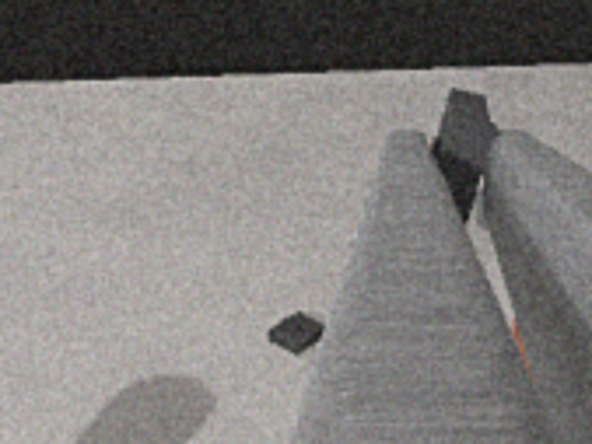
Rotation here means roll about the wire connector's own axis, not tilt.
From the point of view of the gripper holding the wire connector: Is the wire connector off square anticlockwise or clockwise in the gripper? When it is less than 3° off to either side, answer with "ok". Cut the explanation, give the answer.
clockwise

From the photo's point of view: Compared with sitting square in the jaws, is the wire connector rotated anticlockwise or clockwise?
clockwise
